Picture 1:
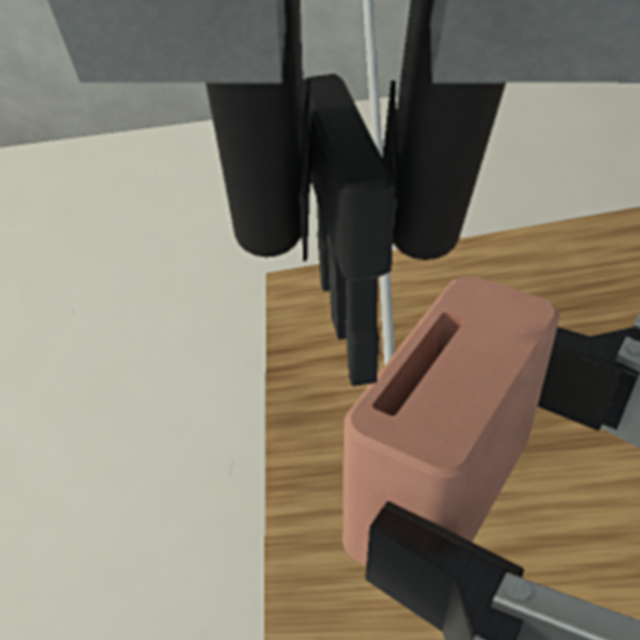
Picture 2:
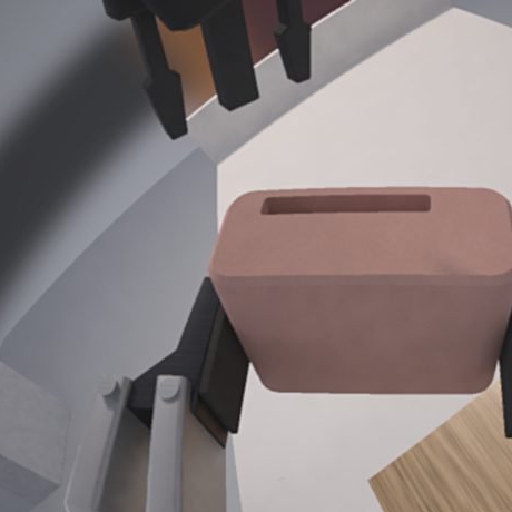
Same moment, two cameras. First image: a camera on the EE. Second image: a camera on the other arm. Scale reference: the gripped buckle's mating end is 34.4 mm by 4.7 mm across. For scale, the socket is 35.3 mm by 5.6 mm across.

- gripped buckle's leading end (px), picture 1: [346, 328]
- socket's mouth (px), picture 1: [420, 360]
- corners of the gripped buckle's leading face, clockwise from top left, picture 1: [319, 281], [342, 278], [378, 382], [351, 387]
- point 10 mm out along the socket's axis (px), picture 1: [424, 326]
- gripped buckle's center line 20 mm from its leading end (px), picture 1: [344, 241]
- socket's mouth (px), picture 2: [344, 203]
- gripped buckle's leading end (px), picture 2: [239, 102]
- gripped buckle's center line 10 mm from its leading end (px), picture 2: [229, 57]
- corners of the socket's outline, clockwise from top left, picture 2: [264, 197], [430, 194], [430, 212], [259, 215]
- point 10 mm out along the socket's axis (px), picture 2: [339, 165]
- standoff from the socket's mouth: 21.2 mm
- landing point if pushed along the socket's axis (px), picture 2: [260, 184]
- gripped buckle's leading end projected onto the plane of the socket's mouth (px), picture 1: [345, 404]
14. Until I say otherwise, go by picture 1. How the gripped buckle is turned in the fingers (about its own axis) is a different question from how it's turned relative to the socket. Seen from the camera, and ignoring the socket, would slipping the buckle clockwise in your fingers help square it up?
Yes
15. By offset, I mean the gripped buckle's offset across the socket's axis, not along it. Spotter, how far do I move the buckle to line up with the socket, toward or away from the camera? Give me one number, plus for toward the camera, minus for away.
-14.5 mm
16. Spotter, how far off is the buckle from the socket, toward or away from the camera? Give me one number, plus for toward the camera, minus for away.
+14.5 mm
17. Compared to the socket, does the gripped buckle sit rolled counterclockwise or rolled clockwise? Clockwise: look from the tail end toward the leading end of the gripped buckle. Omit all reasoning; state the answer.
counterclockwise
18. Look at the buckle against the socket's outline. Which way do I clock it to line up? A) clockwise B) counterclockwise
A
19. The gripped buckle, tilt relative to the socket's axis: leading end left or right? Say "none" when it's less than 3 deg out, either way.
none
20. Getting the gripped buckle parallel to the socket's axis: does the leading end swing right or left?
left
